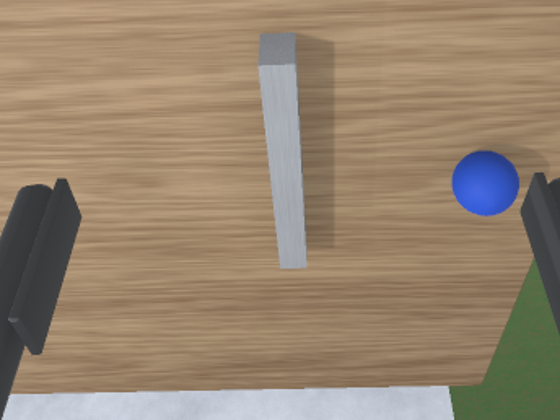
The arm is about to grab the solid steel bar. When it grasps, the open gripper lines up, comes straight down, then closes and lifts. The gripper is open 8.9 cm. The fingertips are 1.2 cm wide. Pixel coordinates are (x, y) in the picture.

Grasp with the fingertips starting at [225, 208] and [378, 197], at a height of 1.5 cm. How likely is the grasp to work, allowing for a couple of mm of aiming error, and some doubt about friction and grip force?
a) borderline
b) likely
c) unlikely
b
